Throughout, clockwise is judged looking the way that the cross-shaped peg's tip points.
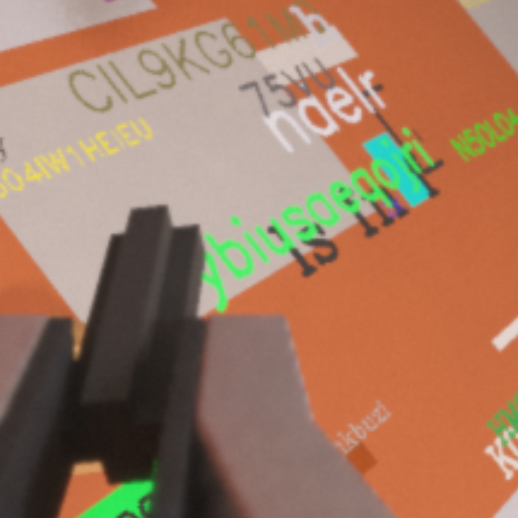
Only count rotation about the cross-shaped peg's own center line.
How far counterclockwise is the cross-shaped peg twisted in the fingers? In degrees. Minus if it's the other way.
8.9
